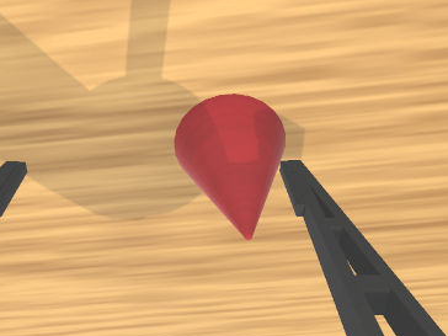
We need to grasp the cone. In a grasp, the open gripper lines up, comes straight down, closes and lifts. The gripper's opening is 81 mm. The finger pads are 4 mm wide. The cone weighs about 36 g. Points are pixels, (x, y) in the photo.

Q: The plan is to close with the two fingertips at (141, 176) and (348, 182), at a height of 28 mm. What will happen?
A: It's held firmly, and lifts cleanly.
